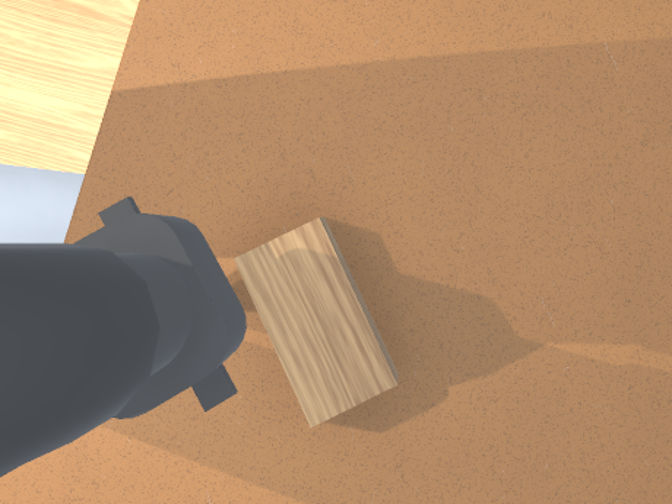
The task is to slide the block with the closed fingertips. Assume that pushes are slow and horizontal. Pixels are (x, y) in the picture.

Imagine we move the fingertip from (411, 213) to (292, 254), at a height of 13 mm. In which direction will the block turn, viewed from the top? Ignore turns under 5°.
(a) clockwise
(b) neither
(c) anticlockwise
c
